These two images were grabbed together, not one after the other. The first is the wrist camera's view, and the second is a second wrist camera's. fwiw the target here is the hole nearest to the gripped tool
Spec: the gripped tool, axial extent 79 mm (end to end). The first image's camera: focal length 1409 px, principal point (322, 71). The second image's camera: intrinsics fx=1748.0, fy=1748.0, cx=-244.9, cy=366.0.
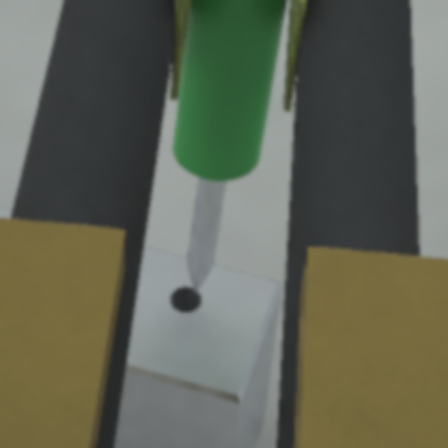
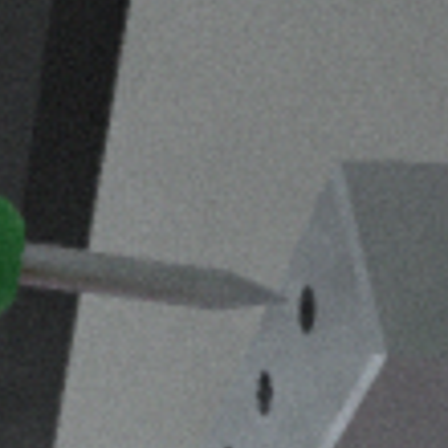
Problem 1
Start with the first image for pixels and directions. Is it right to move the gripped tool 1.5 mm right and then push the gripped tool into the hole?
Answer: No. That move goes the wrong way. Tilt the gripped tool's rear end 3 deg left and 7 deg closer to the camera, pivoting on its leading end. Move the gripped tool 1.5 mm left. Then push it straight in.
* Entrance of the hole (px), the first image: (185, 299)
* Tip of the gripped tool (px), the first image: (195, 291)
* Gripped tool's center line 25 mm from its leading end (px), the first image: (213, 172)
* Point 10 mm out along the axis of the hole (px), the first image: (188, 260)
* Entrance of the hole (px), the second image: (307, 310)
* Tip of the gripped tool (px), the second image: (286, 299)
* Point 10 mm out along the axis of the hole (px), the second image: (208, 308)
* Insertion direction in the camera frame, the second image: [1.00, 0.02, 0.03]
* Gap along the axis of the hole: 2.5 mm
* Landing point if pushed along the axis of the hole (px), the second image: (310, 299)
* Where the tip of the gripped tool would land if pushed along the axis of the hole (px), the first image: (195, 300)
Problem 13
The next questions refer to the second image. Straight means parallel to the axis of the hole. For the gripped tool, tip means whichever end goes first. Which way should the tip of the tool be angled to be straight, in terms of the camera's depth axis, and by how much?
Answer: Away from the camera, 3°
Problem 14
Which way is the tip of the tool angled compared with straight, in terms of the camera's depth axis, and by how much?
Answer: Toward the camera, 3°
